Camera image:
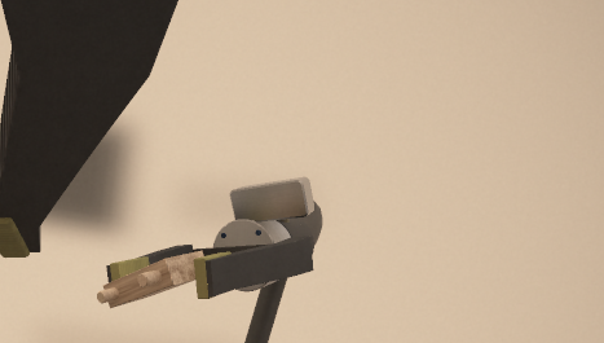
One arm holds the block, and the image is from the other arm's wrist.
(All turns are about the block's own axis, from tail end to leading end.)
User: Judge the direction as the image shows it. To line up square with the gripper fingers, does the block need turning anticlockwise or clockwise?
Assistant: Clockwise
